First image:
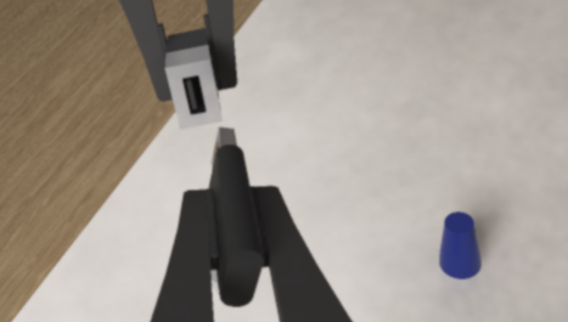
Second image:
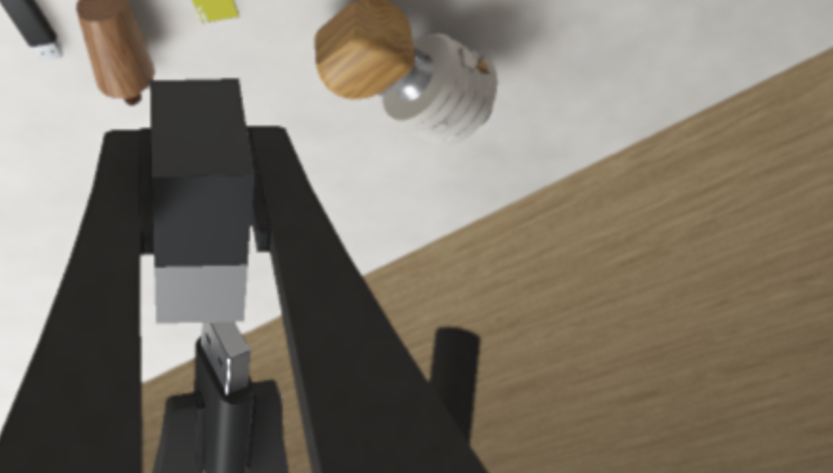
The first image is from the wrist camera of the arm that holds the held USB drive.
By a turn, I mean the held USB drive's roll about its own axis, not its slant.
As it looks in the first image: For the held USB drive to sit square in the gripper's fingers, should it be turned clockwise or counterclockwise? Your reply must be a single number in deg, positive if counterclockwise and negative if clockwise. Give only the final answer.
11.9
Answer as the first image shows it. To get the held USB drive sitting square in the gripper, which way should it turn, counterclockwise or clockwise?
Counterclockwise
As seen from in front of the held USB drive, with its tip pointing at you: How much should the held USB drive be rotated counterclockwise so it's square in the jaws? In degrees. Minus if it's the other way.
-11.9
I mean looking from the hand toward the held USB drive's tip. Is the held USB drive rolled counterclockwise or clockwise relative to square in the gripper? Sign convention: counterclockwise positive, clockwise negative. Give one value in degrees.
-11.9
